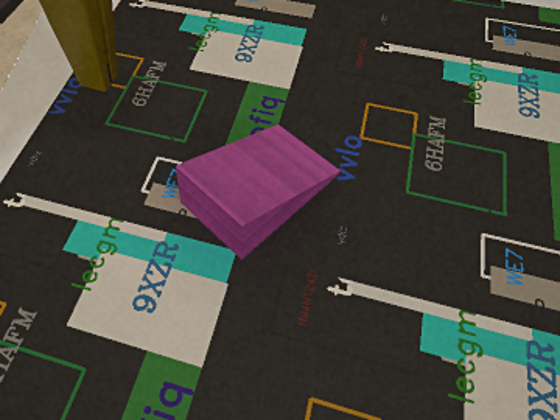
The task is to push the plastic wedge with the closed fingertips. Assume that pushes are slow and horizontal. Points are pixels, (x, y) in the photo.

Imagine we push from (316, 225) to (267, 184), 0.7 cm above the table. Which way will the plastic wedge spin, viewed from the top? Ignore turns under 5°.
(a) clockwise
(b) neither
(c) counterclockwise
c
